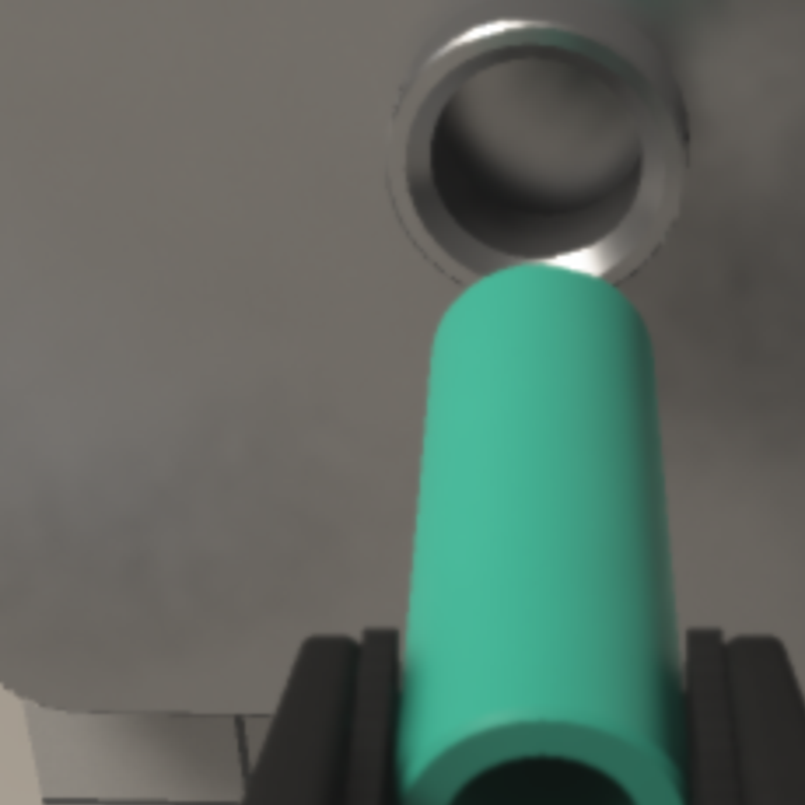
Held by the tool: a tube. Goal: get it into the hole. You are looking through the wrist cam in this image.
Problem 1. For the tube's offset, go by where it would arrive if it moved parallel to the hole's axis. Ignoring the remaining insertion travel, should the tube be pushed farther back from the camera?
No.
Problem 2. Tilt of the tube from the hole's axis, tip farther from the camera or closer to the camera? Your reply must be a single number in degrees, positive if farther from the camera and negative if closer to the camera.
1
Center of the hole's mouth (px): [534, 170]
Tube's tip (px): [542, 365]
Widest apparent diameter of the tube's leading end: 222 px
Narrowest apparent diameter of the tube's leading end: 197 px
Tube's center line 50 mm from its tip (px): [542, 746]
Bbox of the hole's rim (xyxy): [427, 67, 640, 267]
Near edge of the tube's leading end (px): [560, 264]
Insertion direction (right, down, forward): [0.08, -0.57, 0.82]
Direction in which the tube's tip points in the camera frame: [0.00, -0.56, 0.83]
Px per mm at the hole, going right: 11.3
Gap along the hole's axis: 26.9 mm
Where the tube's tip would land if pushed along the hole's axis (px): [565, 223]
